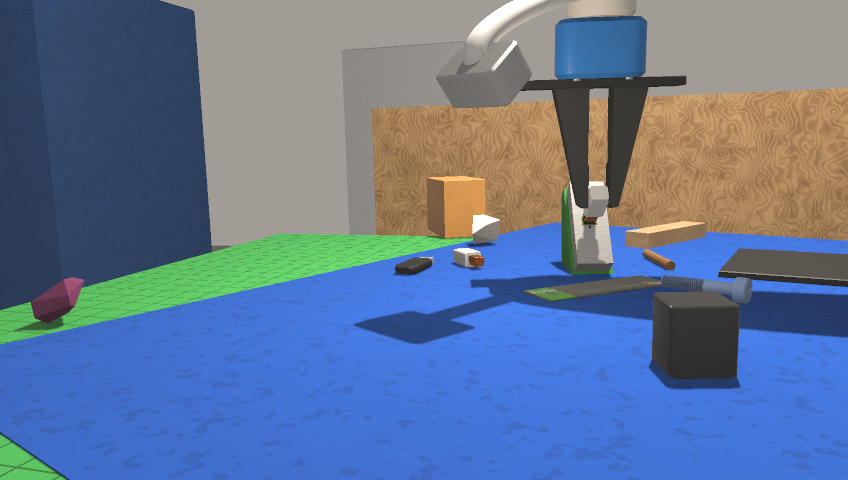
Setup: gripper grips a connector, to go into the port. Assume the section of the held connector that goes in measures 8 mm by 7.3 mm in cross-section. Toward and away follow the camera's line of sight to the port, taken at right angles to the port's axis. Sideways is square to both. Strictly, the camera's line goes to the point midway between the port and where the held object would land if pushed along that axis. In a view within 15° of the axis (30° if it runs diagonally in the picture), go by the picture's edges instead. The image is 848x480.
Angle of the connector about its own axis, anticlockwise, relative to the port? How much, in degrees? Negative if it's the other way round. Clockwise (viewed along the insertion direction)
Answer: 0
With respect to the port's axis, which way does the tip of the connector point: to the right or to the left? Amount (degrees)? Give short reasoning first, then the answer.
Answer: Tip at (590, 217)
30 mm back along its center line: (597, 197)
If it were straight, that would be at (597, 197)
The difference has a component of 0.0 px to the right
At about 1.48 px/mm, that's 0.0 / 1.48 = 0.0 mm
Its back end leans asin(0.0 / 30) = 0° that way
Final answer: 0 degrees
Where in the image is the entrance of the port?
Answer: (588, 219)
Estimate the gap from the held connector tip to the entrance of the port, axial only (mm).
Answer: 1.7 mm
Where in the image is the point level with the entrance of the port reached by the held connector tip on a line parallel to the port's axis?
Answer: (589, 218)
